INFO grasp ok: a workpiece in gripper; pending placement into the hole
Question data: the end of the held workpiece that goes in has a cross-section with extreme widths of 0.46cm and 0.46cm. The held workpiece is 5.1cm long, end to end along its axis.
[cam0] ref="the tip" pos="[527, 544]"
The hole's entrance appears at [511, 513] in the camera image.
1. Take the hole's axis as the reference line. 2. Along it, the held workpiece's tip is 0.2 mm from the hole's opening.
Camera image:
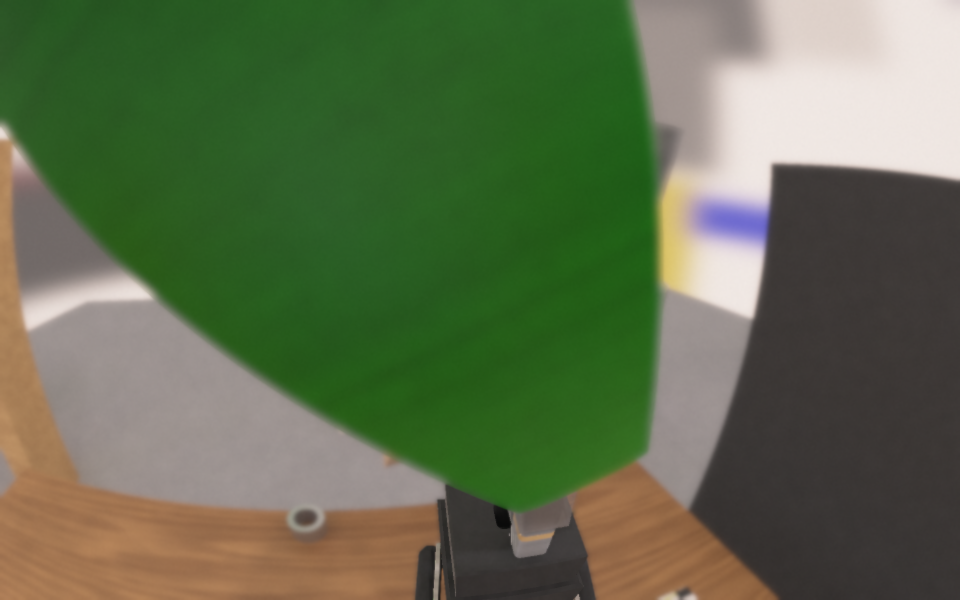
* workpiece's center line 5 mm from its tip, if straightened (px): [532, 527]
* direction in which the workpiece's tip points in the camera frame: [-0.04, 0.90, 0.44]
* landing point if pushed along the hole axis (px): [527, 544]
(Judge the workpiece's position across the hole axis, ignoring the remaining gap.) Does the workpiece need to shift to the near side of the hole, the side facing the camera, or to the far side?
far
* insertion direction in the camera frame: [-0.04, 0.89, 0.44]
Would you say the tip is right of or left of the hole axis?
right
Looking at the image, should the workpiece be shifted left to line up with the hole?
Yes
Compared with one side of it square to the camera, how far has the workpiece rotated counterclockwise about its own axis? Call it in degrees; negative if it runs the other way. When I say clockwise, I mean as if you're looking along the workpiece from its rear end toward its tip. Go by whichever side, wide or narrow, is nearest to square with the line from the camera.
27.0
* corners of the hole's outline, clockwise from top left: [491, 501], [524, 497], [532, 525], [497, 529]
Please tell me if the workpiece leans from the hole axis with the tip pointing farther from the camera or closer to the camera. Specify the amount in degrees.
closer, 0.3 deg
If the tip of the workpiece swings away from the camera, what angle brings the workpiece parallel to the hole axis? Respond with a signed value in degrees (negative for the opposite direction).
0.3
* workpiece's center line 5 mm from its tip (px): [532, 527]
